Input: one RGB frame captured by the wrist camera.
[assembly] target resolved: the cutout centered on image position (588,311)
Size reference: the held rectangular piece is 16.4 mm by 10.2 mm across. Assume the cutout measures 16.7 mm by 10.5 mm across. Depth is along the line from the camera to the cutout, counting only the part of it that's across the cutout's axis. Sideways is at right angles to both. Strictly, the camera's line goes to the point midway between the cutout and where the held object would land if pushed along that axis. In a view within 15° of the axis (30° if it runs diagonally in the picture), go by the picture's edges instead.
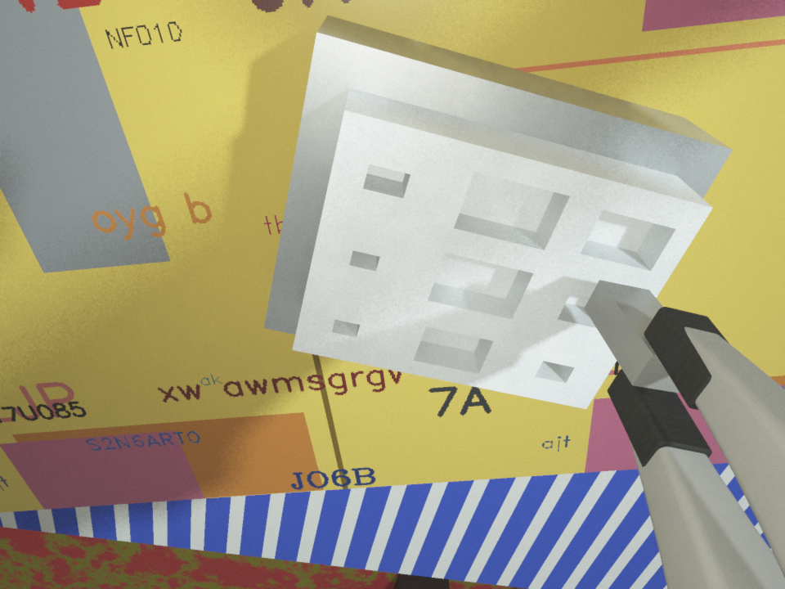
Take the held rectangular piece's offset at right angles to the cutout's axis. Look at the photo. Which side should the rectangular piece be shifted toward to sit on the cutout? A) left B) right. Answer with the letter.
A

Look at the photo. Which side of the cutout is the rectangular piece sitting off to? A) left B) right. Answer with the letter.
B

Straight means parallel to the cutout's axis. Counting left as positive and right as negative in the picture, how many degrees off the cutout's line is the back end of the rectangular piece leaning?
-3°

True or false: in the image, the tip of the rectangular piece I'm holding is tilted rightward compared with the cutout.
False

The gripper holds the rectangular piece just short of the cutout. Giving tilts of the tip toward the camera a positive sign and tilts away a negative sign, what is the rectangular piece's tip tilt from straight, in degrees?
+2°

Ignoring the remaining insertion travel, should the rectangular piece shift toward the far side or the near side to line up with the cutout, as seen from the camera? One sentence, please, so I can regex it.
It should shift toward the far side.

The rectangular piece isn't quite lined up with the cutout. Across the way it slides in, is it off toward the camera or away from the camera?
toward

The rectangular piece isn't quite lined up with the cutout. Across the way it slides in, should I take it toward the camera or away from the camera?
away
